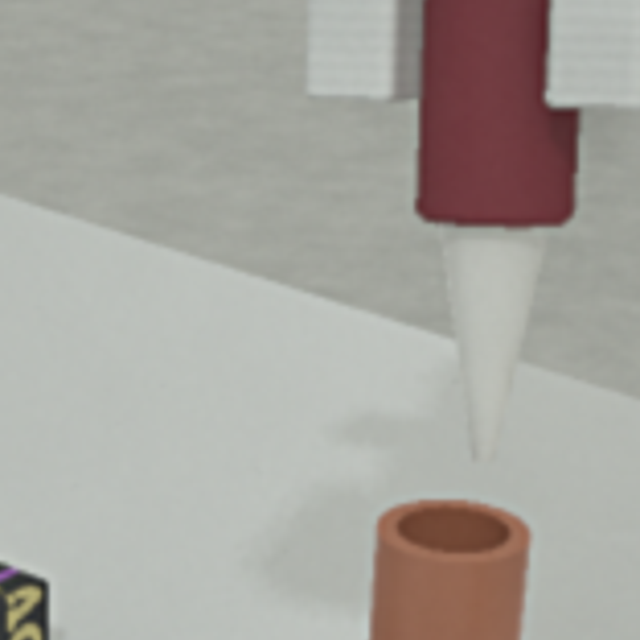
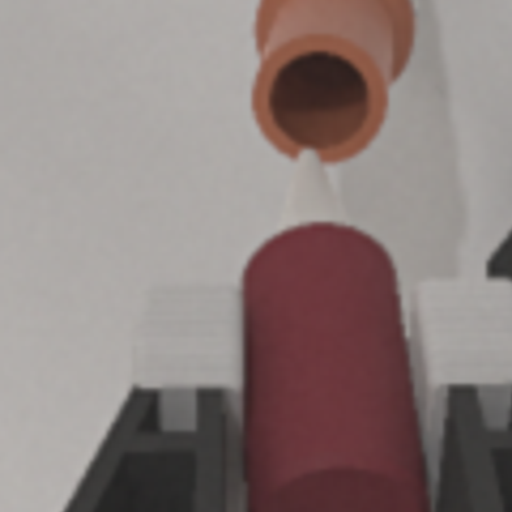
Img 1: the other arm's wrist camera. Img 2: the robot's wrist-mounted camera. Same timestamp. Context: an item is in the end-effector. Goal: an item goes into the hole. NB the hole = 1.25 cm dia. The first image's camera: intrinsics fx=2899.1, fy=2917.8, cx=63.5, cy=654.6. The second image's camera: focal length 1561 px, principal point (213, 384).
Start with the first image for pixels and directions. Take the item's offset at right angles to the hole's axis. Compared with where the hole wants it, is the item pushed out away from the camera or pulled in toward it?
Pushed out
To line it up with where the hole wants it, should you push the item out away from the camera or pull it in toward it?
Pull in
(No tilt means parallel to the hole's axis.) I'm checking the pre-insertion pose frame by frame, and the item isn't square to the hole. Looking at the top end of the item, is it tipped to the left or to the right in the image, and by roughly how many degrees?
To the left, about 2.1°
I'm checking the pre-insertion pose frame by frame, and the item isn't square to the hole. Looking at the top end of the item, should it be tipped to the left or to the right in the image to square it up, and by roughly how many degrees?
To the right, about 2.1°
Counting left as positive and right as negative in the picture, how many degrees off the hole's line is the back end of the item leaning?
2.1°
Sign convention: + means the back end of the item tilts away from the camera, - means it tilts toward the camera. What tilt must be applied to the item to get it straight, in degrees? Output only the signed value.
-13.5
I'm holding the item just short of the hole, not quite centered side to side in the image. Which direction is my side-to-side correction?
Leftward.
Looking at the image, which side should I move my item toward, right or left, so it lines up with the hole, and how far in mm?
Left, 3 mm
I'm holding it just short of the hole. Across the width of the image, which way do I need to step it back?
To the left.
